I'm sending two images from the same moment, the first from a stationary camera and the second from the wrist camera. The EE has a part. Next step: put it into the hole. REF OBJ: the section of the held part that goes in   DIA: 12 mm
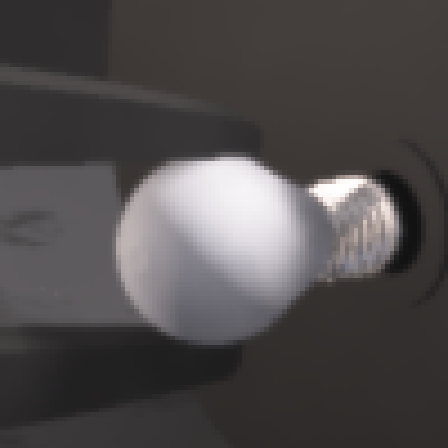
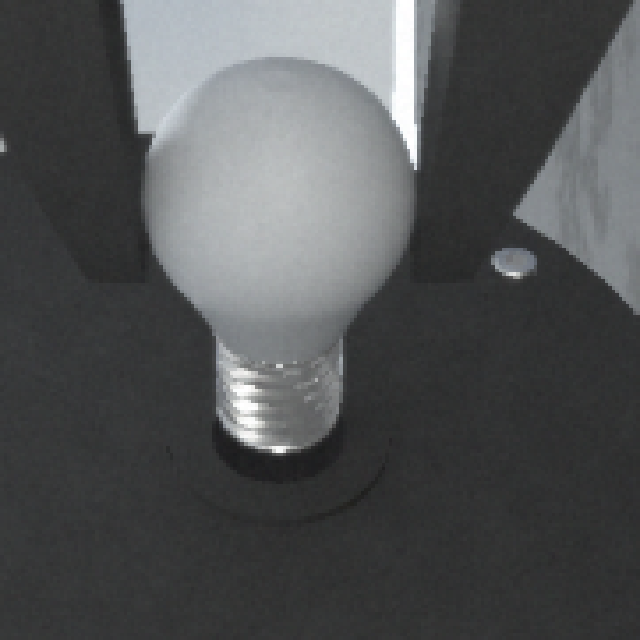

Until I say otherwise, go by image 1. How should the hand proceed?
It's lined up and straight, so guide it straight in.
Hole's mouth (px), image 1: (388, 222)
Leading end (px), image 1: (370, 225)
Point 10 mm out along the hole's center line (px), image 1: (329, 231)
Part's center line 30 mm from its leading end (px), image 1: (187, 251)
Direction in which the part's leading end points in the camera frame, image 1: [0.77, -0.01, 0.64]
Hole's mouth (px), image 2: (279, 432)
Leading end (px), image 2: (279, 410)
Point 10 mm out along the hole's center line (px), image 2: (279, 358)
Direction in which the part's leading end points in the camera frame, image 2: [0.00, 0.75, 0.66]
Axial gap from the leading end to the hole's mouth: 0.31 cm
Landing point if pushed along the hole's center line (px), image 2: (279, 432)
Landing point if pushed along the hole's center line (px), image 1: (388, 223)

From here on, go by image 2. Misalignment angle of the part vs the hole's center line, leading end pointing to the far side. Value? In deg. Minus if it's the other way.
0
